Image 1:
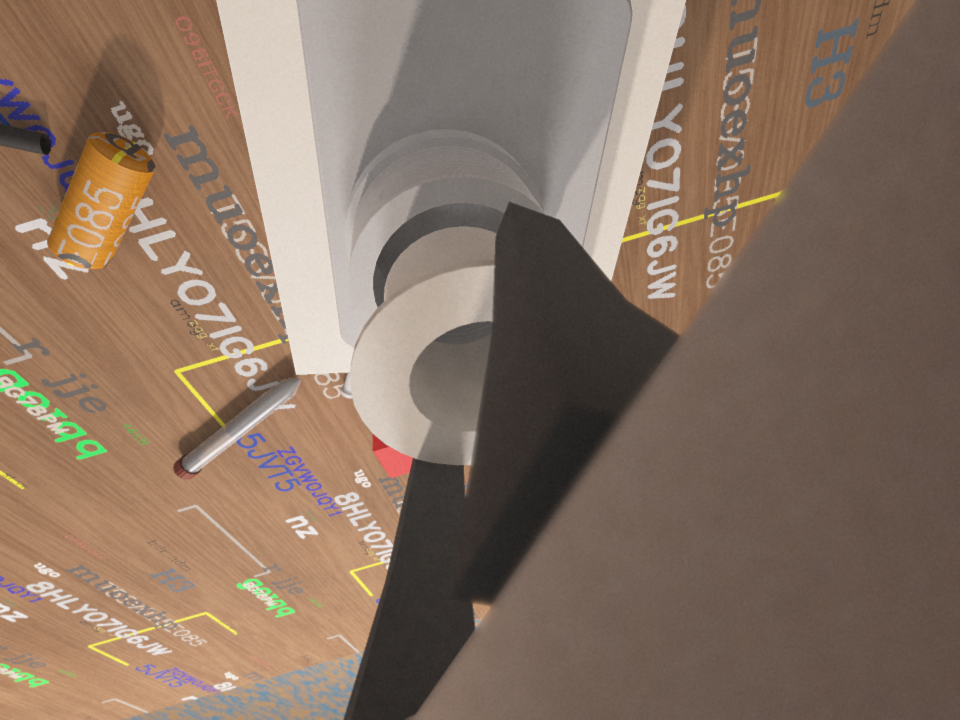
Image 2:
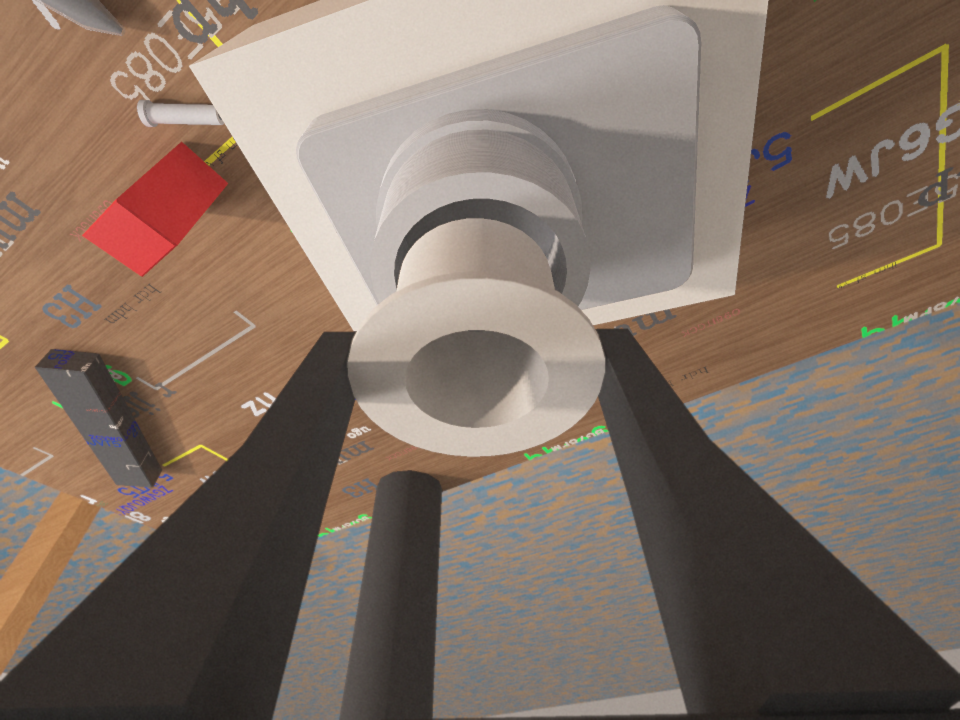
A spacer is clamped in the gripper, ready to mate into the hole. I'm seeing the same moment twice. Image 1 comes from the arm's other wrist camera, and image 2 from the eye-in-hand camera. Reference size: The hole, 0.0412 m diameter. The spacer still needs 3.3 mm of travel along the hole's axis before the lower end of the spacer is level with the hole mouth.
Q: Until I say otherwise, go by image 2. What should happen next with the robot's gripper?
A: It's lined up and straight, so guide it straight in.
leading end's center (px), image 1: [460, 298]
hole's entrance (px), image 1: [460, 287]
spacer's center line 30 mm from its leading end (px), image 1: [481, 379]
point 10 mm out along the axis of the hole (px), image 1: [465, 309]
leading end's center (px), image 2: [475, 288]
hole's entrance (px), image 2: [480, 279]
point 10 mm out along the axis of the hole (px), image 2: [481, 305]
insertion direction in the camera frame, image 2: [-0.02, -0.70, 0.71]
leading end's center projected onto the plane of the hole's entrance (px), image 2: [475, 279]
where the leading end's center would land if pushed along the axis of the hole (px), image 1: [458, 291]
